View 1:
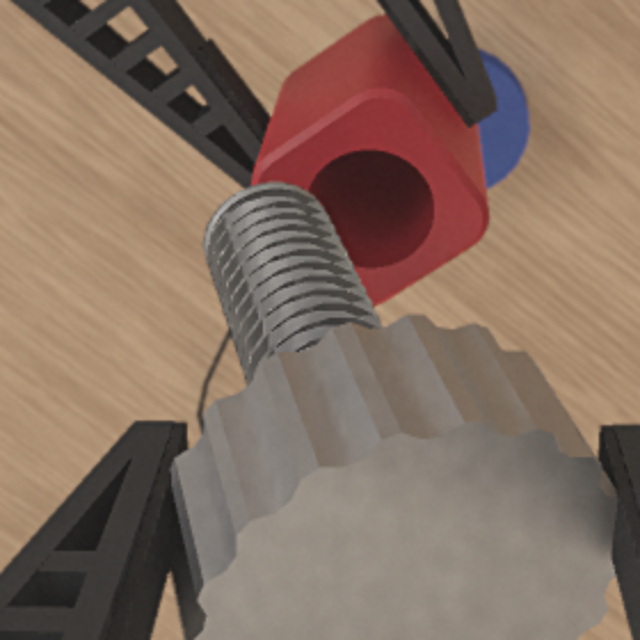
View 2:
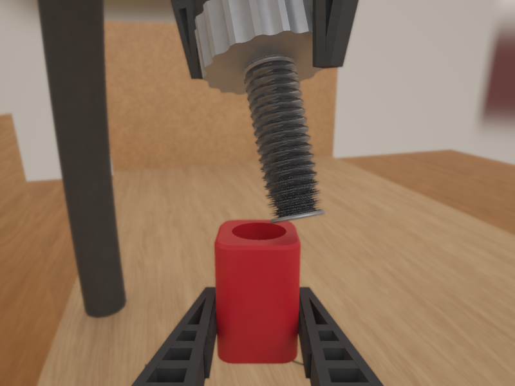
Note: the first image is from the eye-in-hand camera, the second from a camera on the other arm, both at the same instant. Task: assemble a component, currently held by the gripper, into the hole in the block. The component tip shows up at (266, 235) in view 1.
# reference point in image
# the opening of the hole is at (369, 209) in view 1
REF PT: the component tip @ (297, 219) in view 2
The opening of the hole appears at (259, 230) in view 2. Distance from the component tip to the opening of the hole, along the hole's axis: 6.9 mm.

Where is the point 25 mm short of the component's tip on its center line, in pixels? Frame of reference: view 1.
(306, 332)

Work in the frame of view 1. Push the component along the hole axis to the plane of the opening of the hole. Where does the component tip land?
(271, 216)

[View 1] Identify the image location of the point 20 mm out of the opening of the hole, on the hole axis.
(364, 267)

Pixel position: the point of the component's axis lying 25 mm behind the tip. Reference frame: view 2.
(284, 149)

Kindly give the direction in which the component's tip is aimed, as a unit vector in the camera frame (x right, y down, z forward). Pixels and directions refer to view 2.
[0.18, 0.98, -0.09]

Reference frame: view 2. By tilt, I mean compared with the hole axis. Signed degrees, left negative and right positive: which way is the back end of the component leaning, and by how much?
-11.2°

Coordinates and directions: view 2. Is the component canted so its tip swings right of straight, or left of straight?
Right

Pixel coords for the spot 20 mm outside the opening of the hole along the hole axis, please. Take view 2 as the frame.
(259, 177)

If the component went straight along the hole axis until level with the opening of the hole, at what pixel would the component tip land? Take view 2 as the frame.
(297, 238)

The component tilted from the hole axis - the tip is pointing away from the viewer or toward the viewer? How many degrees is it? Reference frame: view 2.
17.1 deg toward

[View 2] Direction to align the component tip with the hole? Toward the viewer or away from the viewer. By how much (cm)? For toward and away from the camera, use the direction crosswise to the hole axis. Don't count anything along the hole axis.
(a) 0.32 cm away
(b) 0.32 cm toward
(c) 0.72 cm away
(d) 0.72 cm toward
c
